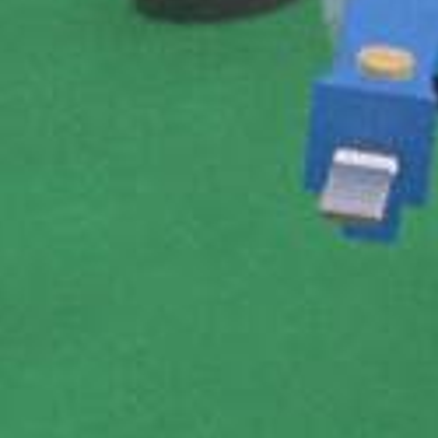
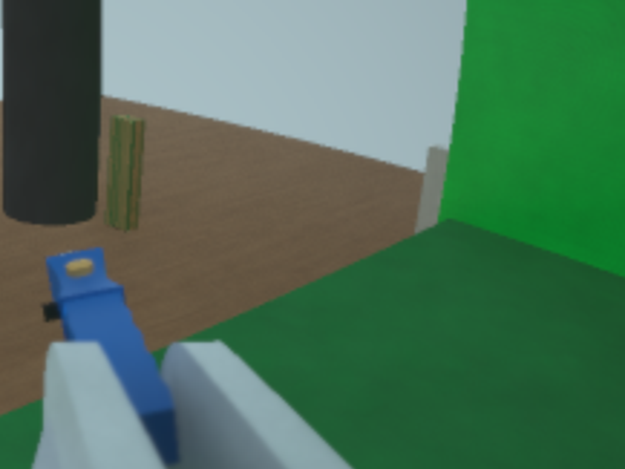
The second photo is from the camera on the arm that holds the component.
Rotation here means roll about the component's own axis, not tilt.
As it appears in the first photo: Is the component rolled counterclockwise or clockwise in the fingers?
Clockwise
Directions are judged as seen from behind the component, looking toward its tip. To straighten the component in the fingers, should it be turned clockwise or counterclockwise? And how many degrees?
Clockwise, 12 deg
